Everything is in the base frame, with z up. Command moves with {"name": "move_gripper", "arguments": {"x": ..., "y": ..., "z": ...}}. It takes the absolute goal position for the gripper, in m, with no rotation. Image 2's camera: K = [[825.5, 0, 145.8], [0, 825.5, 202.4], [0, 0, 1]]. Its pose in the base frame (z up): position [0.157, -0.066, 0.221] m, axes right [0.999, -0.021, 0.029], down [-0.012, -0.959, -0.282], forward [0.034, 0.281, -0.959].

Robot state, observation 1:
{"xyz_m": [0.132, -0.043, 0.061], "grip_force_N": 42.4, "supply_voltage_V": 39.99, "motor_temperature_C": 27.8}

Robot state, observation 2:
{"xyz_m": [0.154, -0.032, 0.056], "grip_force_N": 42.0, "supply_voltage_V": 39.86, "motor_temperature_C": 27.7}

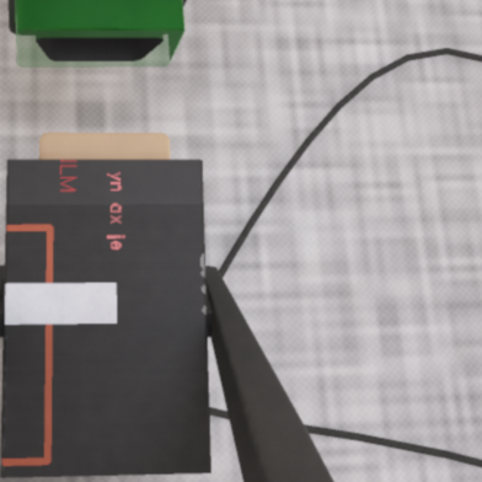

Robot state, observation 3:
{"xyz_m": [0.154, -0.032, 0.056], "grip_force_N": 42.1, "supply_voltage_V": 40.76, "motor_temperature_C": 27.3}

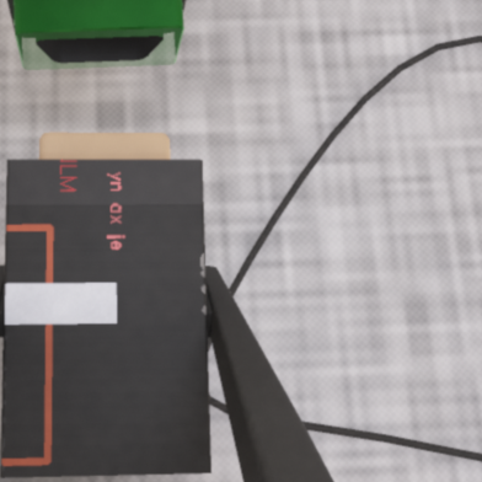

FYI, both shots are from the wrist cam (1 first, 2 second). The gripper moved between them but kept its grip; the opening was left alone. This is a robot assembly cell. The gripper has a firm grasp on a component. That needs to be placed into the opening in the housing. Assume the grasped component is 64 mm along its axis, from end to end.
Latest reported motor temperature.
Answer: 27.3 C
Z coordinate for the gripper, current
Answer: 0.056 m
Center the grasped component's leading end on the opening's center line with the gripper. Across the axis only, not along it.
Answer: {"name": "move_gripper", "arguments": {"x": 0.154, "y": -0.032, "z": 0.052}}
